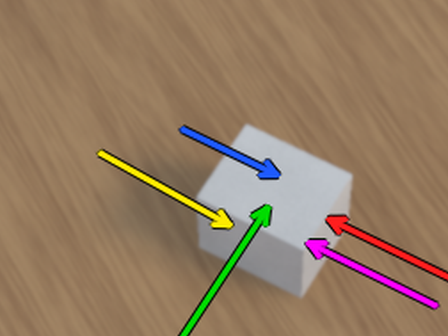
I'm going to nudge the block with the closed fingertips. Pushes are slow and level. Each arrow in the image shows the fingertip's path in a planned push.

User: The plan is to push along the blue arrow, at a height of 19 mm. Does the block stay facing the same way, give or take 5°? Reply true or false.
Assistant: false
